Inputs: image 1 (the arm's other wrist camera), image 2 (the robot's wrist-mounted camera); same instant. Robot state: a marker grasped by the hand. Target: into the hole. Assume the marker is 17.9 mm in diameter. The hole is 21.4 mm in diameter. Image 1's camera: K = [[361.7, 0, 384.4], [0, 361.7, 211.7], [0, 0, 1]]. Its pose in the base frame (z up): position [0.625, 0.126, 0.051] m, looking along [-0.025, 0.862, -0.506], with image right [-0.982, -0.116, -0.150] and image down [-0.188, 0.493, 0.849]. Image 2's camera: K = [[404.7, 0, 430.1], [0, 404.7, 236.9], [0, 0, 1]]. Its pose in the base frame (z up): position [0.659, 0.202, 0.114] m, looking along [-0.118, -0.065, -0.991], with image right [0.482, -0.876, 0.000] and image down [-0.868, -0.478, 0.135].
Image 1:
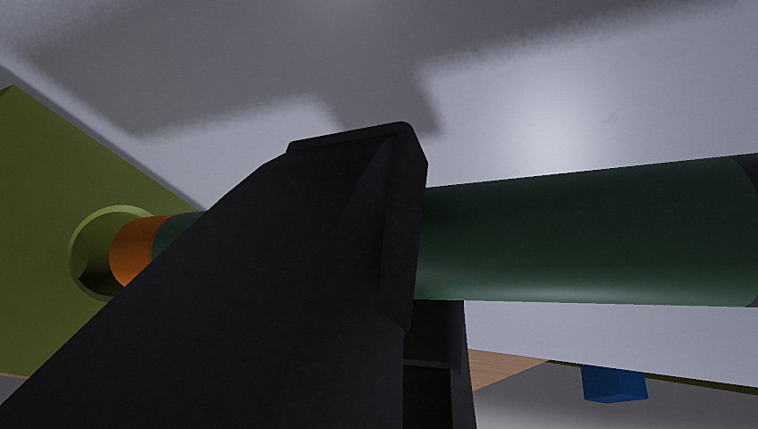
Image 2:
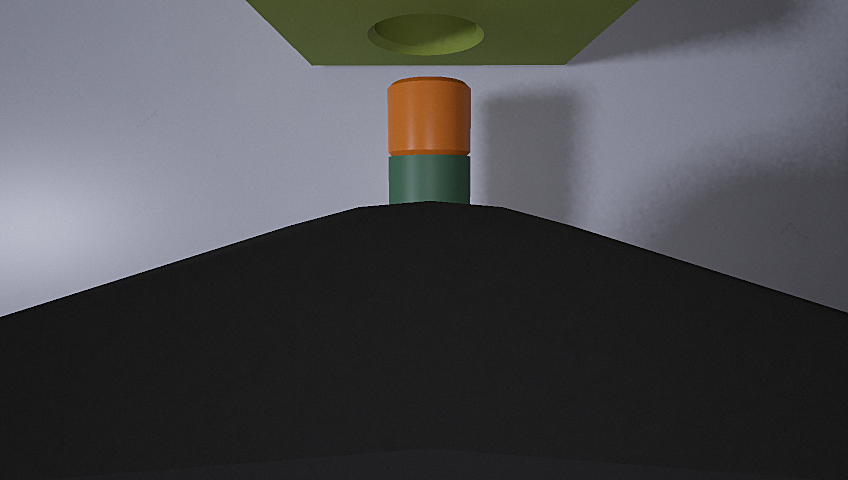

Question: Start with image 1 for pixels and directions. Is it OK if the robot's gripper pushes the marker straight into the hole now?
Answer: Yes. It's lined up and straight, so slide it straight in.

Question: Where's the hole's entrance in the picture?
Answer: (125, 253)

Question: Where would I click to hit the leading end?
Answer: (147, 254)

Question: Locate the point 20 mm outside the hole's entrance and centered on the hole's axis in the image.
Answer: (179, 250)

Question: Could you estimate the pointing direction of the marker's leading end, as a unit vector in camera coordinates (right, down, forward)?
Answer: [-0.91, 0.07, 0.40]

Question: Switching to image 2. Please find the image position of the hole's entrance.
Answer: (425, 37)

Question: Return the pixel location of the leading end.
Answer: (429, 86)

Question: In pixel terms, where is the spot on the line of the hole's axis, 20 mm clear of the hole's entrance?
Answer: (426, 134)

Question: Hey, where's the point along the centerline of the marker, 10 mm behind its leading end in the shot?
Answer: (429, 134)

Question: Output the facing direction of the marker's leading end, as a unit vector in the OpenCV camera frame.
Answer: [-0.01, -0.99, -0.13]

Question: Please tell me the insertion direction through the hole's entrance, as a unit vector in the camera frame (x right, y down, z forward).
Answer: [0.00, -0.99, -0.13]

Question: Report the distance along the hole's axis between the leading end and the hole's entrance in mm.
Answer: 10.1 mm

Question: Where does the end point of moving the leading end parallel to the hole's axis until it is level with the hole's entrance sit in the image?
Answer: (428, 35)

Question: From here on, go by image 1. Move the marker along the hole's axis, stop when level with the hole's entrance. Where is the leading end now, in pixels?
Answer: (120, 255)
